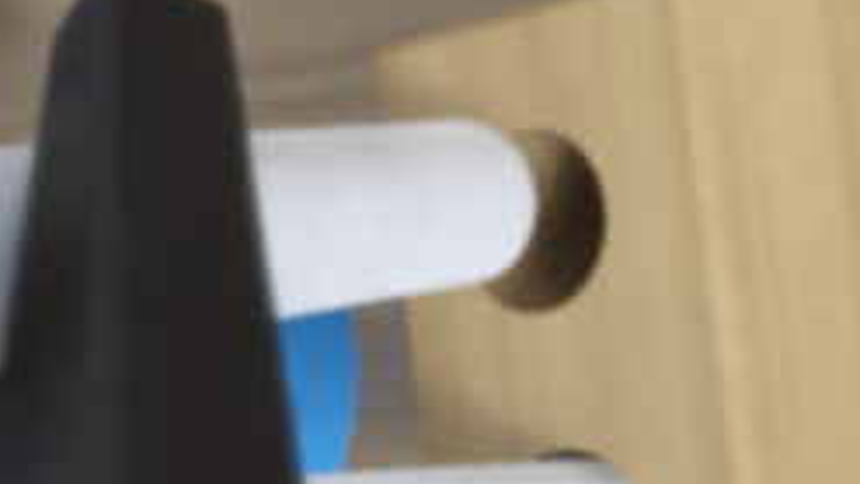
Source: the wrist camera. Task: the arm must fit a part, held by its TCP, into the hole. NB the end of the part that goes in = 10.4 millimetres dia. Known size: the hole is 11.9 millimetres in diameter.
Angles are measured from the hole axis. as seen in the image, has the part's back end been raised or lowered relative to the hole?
it's been lowered.
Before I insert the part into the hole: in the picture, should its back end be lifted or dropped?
Lifted
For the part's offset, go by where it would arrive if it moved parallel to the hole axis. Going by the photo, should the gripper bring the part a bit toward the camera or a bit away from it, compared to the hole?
A bit toward the camera, 3.1 mm.
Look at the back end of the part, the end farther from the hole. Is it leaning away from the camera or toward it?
Toward it
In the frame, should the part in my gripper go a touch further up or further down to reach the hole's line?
down
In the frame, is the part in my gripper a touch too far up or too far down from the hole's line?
up
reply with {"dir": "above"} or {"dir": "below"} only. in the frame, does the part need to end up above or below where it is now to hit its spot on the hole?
{"dir": "below"}
